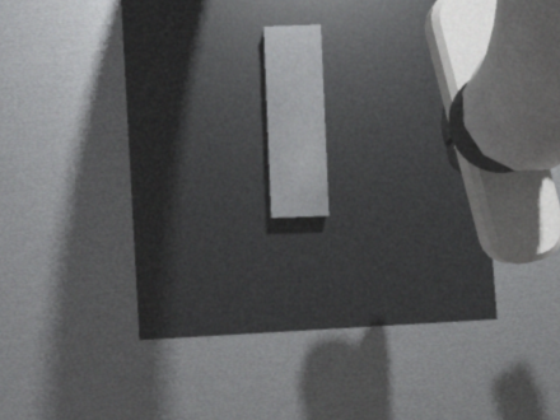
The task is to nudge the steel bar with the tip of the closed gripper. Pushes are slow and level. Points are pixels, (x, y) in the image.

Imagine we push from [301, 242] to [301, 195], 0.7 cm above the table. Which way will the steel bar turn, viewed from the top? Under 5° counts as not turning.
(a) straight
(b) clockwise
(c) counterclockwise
a
